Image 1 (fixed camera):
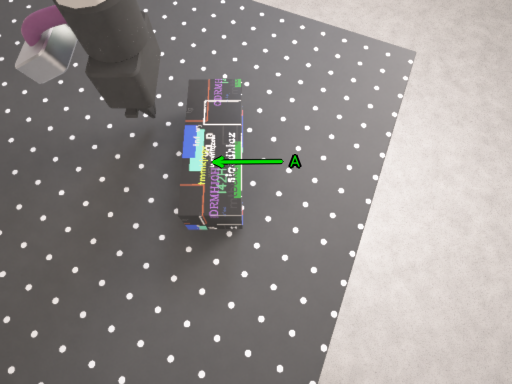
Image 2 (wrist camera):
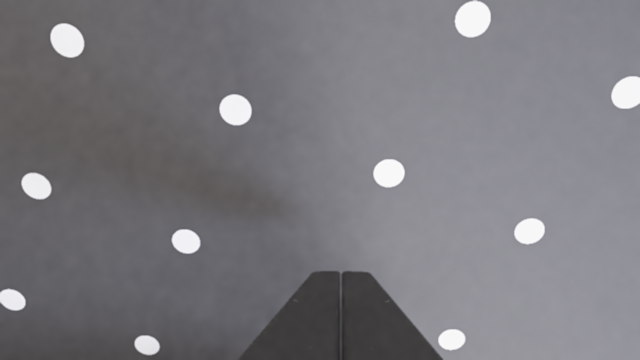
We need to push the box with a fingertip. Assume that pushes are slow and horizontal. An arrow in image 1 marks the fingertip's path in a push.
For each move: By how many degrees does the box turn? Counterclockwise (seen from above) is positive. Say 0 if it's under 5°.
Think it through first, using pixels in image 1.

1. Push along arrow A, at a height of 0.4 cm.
Center of mass: [215, 153]
Path: [281, 161] to [214, 162]
The line of the push goes through the center of mass.
That leaves almost no lever to turn it.
Answer: 0
